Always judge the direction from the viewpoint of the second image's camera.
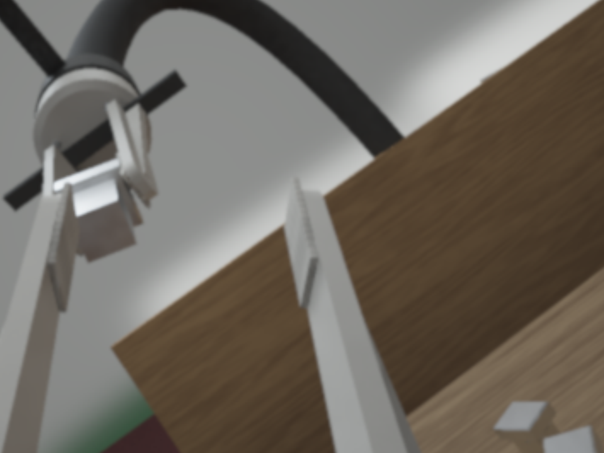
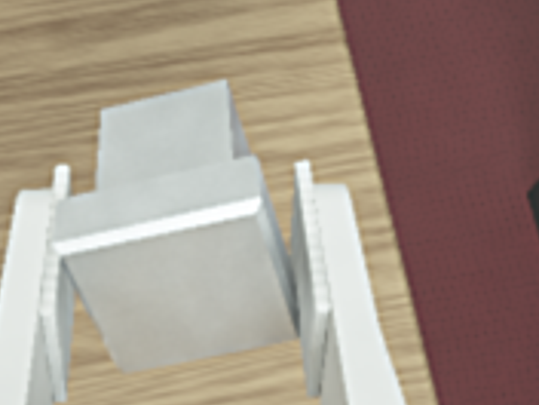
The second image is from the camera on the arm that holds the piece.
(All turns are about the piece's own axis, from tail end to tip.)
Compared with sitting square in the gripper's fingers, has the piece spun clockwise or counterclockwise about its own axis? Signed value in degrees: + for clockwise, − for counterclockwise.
-16
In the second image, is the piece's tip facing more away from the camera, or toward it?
Away
